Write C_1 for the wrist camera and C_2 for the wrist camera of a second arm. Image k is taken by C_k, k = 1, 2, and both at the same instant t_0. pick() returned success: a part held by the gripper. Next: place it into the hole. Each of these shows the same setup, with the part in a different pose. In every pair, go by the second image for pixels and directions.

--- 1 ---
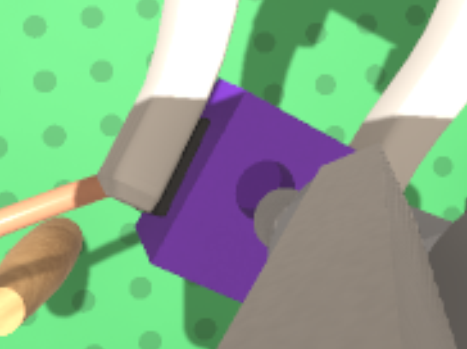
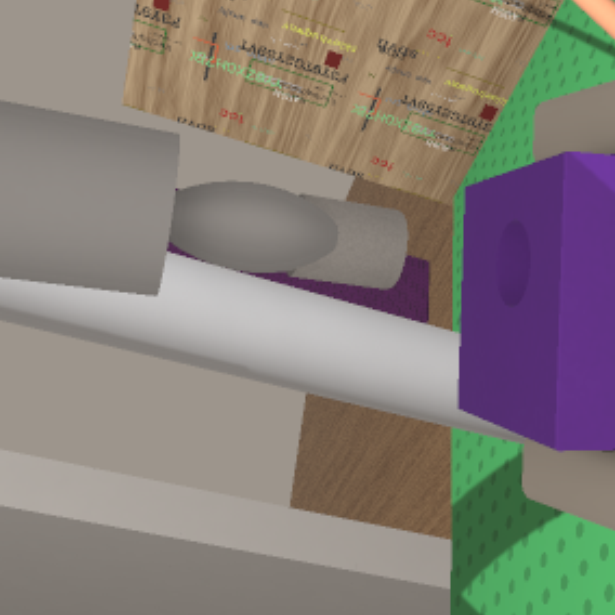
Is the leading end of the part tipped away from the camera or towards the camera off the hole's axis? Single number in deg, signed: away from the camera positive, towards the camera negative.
+4
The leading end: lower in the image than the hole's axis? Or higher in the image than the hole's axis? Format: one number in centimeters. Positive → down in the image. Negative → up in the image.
-0.1
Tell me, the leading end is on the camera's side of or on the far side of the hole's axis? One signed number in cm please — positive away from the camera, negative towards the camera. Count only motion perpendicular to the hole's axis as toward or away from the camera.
+0.1
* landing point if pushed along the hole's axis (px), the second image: (508, 255)
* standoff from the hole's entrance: 1.2 cm

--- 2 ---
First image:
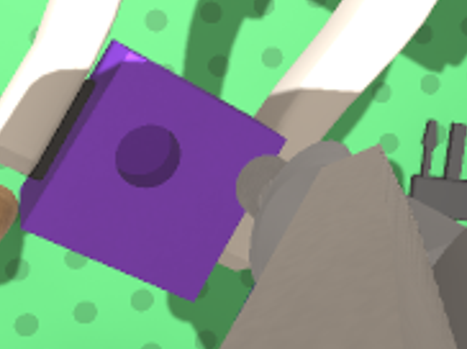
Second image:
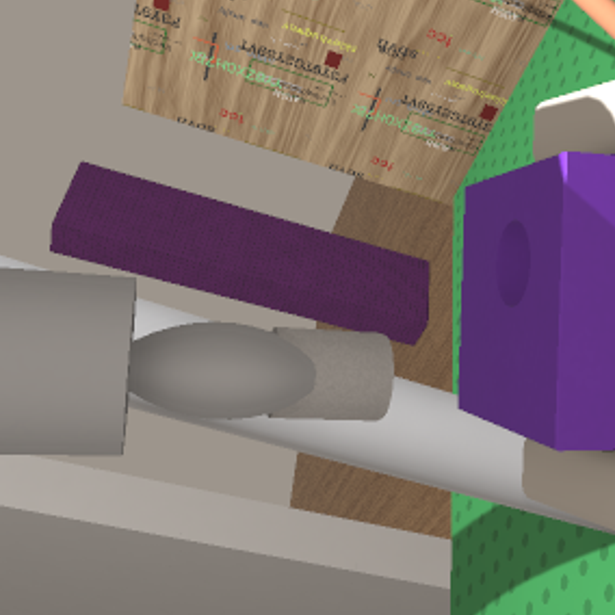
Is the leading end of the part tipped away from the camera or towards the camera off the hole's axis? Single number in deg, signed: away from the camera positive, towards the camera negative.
+1
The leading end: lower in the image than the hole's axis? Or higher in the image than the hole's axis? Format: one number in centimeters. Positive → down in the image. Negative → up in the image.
+1.1
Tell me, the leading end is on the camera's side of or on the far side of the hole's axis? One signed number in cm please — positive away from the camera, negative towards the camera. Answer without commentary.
-0.5
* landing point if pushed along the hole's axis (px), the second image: (530, 377)
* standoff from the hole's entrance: 1.5 cm

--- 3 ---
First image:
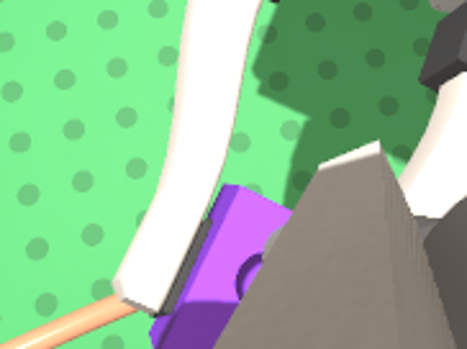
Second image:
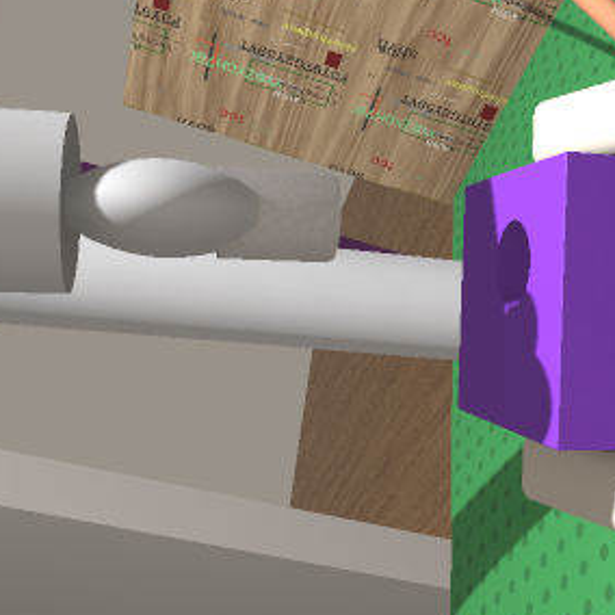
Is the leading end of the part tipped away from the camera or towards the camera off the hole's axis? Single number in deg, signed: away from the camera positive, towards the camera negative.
0
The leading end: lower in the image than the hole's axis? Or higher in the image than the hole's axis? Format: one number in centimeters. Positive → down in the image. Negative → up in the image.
-0.3
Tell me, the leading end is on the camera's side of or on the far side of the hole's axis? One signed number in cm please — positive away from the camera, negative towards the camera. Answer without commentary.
-0.5
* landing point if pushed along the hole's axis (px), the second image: (534, 230)
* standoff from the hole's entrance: 2.0 cm
